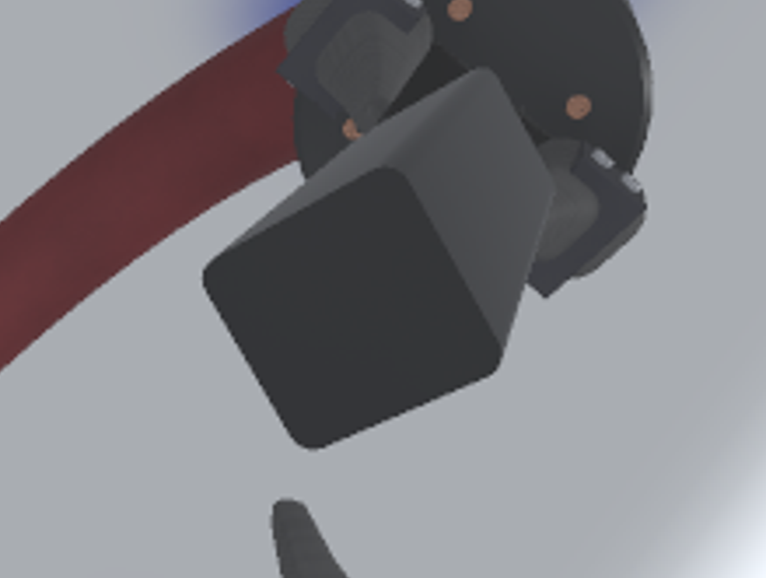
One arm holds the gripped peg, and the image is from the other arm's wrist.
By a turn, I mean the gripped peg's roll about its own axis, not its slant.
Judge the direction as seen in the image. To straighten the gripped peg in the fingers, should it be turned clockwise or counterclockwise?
Counterclockwise
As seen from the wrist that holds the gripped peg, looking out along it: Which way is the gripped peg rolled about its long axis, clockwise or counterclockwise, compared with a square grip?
Counterclockwise
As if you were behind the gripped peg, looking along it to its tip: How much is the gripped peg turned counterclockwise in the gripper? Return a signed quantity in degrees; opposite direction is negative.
19
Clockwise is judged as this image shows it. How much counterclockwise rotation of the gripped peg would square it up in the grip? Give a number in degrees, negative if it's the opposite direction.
19
